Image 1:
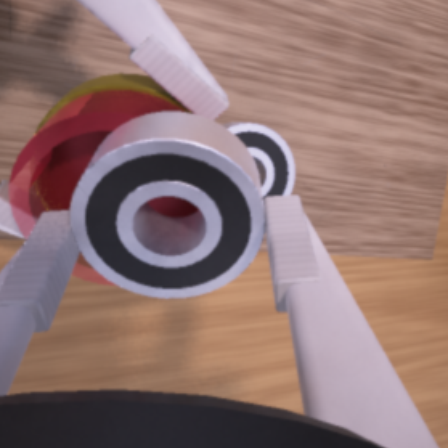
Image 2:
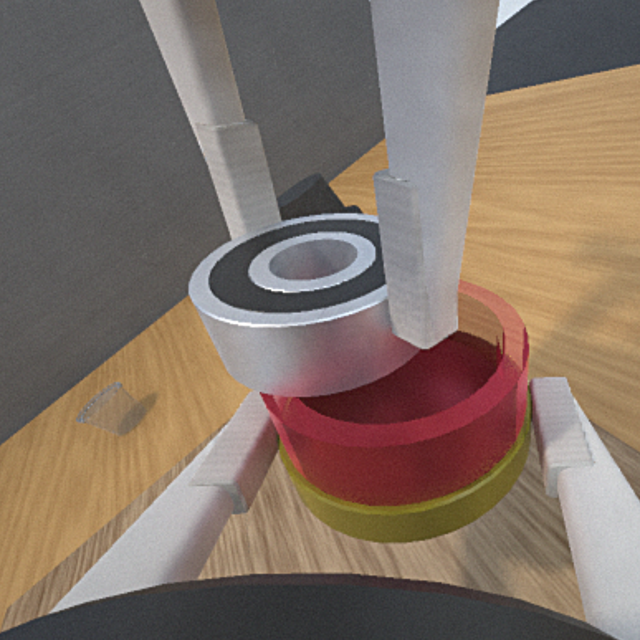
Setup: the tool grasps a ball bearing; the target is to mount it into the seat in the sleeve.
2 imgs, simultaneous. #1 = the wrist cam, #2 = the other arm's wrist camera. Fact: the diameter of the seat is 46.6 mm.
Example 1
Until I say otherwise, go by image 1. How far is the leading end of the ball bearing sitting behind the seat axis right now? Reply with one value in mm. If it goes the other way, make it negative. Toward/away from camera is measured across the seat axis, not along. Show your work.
Image 1: leading end at (176, 191), seat at (117, 208)
Image 2: leading end at (332, 324), seat at (397, 341)
Let g be the gap along the axis, d the offset away from image 1's camera, and s the offset to the right in image 1
s ≈ 13.8 mm
In image 1 it looks -9.2 mm out along the axis: 0.58 g + 0.81 d - 0.08 s = -9.2
In image 2 it looks -13.5 mm across the axis (right is positive): 0.96 d - 0.28 s = -13.5
Solving: g = 0.1 mm, d = -10.0 mm
Final answer: -10.0
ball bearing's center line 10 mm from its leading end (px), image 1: (172, 211)
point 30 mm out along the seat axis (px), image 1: (88, 284)
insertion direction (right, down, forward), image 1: [-0.07, -0.46, 0.89]
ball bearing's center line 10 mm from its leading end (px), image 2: (322, 286)
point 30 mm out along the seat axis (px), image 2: (373, 207)
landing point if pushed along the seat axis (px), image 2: (332, 324)
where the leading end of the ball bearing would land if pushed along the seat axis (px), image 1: (176, 190)
